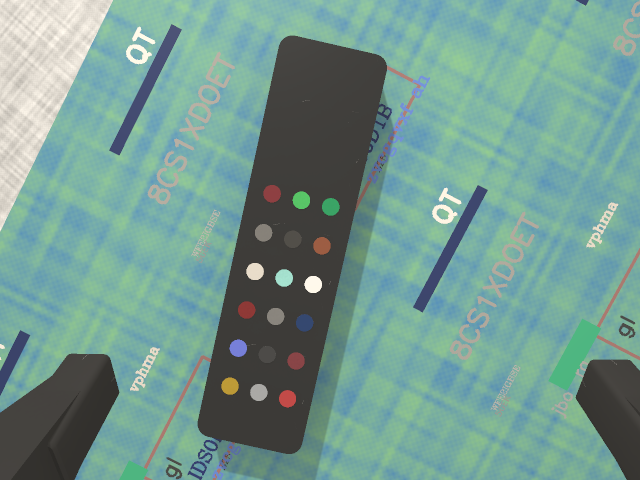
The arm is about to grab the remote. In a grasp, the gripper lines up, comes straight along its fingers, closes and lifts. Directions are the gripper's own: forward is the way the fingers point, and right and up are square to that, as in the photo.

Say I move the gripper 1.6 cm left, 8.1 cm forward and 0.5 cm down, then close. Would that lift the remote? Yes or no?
No

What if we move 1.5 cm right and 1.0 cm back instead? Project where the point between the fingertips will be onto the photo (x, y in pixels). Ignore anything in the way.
(425, 412)

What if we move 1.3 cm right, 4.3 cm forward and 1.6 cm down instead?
(378, 316)
